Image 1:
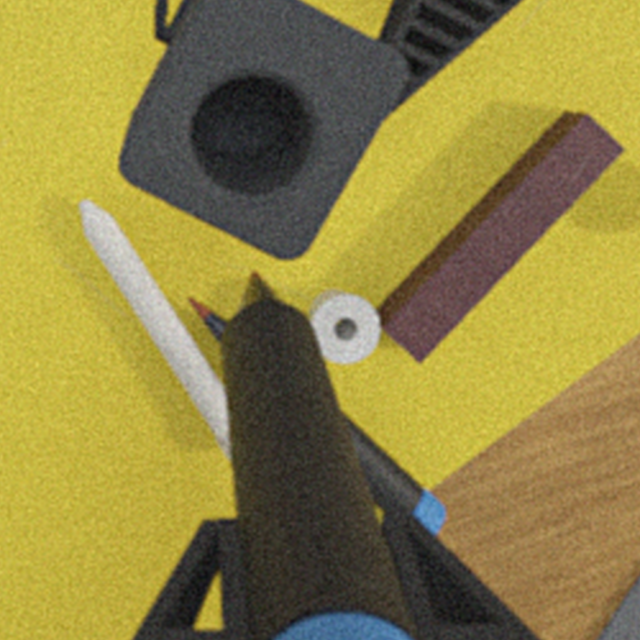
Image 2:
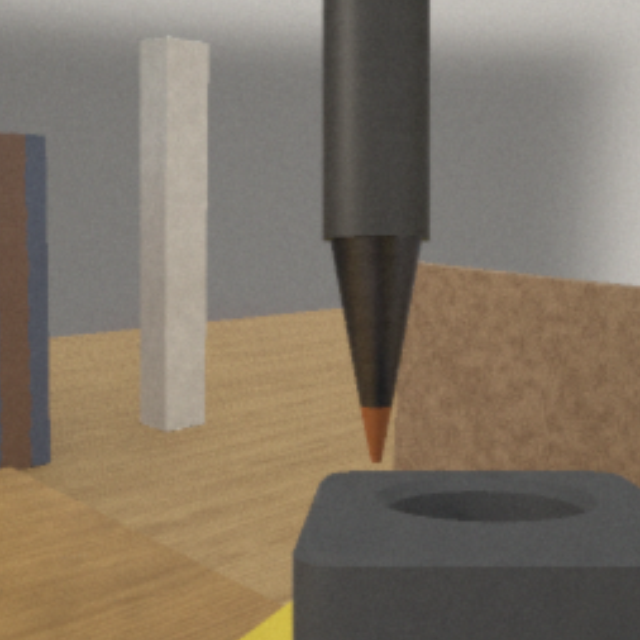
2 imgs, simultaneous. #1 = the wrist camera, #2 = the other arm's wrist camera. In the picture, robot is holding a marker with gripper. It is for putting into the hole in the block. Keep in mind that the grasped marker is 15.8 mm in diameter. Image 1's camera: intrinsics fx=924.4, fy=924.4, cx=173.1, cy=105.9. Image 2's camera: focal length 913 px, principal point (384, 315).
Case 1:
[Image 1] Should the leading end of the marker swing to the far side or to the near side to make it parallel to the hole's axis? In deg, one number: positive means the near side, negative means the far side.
0.0
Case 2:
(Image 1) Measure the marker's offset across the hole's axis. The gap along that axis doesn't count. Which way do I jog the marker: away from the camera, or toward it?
toward
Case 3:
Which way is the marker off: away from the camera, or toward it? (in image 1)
away
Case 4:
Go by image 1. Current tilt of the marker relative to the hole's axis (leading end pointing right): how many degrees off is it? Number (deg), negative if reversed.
0.0
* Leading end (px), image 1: (254, 273)
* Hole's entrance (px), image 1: (251, 138)
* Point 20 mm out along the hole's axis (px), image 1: (260, 163)
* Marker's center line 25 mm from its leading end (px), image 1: (265, 326)
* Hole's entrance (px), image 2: (485, 496)
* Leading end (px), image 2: (376, 461)
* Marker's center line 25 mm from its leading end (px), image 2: (376, 291)
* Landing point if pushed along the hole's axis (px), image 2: (376, 464)
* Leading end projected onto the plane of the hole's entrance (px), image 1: (254, 272)
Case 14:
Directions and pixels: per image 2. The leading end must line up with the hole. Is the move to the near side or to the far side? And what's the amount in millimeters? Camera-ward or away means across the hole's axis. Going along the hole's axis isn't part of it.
Near side, 23.0 mm
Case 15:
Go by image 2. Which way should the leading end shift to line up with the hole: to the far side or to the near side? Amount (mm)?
Near side, 23.0 mm
